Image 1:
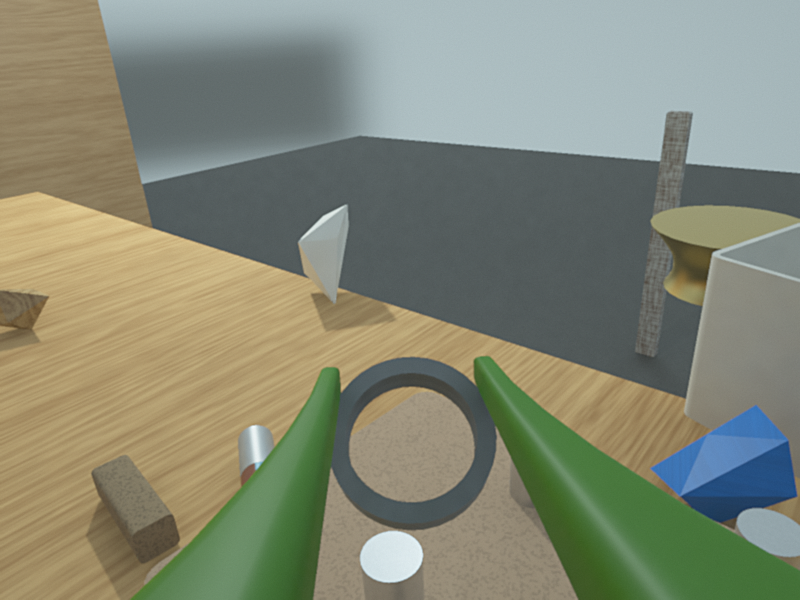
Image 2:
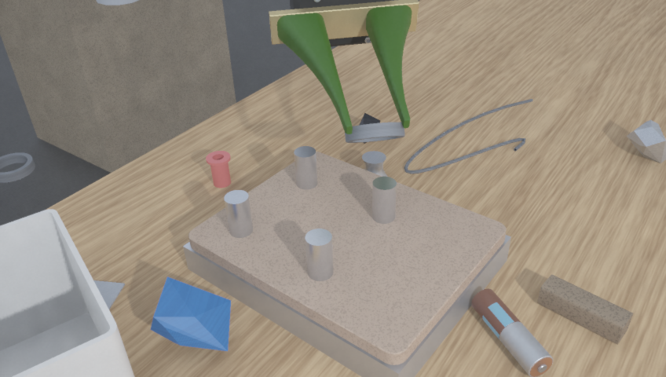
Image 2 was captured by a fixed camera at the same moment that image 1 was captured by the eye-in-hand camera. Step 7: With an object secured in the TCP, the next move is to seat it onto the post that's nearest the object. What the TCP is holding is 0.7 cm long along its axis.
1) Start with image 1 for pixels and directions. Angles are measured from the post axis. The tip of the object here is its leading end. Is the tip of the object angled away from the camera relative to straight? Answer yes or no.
yes
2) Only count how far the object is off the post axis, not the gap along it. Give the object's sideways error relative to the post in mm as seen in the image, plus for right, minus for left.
+5.9 mm
